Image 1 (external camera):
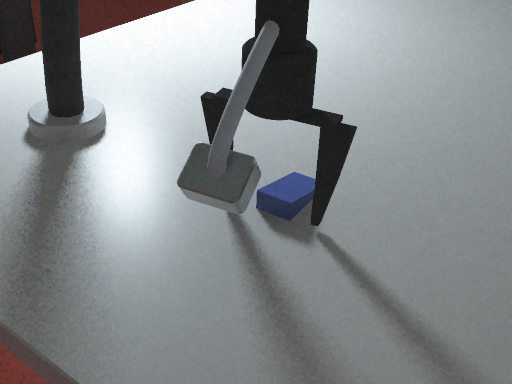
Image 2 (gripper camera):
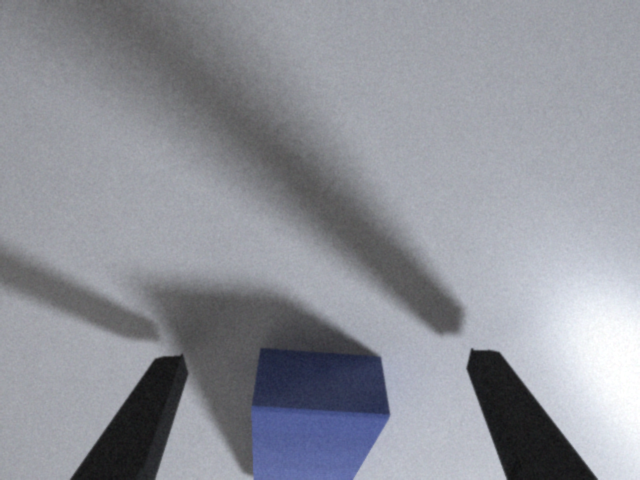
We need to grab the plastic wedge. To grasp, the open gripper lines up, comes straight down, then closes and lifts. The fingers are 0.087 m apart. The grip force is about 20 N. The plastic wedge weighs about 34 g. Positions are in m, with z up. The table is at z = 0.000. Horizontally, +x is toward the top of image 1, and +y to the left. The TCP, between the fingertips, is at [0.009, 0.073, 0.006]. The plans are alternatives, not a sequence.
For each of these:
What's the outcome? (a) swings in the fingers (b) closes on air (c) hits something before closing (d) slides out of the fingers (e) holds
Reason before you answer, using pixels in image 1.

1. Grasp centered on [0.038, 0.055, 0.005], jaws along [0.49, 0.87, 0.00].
Open fingertips: [251, 183] and [326, 209]
Their height above the table: 0.005 m
Way in: clear.
The fingers overlap it by 0.011 m from their tips.
Width at the pads: 0.039 m
Once gripped, the pads press on it head-on.
Weight: about 34 g
Center of mass: [287, 194], 0.002 m horizontally from the middle of where it's gripped
The pads can hold that.
Answer: e

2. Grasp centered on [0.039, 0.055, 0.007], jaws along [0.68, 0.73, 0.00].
Open fingertips: [256, 177] and [320, 211]
Their height above the table: 0.007 m
Way in: clear.
The fingers overlap it by 0.009 m from their tips.
Width at the pads: 0.041 m
Once gripped, the pads press on it about 10° from head-on.
Weight: about 34 g
Center of mass: [287, 194], 0.002 m horizontally from the middle of where it's gripped
The pads can hold that.
Answer: e

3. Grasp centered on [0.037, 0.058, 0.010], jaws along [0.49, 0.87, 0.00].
Open fingertips: [248, 179] and [323, 205]
Their height above the table: 0.010 m
Way in: clear.
The fingers overlap it by 0.006 m from their tips.
Width at the pads: 0.039 m
Once gripped, the pads press on it head-on.
Weight: about 34 g
Center of mass: [287, 194], 0.001 m horizontally from the middle of where it's gripped
The pads can hold that.
Answer: e

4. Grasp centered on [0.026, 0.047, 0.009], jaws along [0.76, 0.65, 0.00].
Open fingertips: [267, 180] and [327, 219]
Their height above the table: 0.009 m
Way in: clear.
The fingers overlap it by 0.008 m from their tips.
Width at the pads: 0.041 m
Once gripped, the pads press on it about 15° from head-on.
Weight: about 34 g
Center of mass: [287, 194], 0.001 m horizontally from the middle of where it's gripped
The pads can hold that.
Answer: e

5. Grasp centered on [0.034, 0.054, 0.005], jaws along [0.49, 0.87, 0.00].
Open fingertips: [251, 185] and [327, 211]
Their height above the table: 0.005 m
Way in: clear.
The fingers overlap it by 0.012 m from their tips.
Width at the pads: 0.039 m
Once gripped, the pads press on it head-on.
Weight: about 34 g
Center of mass: [287, 194], 0.002 m horizontally from the middle of where it's gripped
The pads can hold that.
Answer: e

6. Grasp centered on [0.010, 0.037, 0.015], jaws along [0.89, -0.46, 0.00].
Open fingertips: [288, 227] and [324, 183]
Their height above the table: 0.015 m
Way in: clear.
Between the pads: nothing. They close 0.004 m to the side of it.
Answer: b
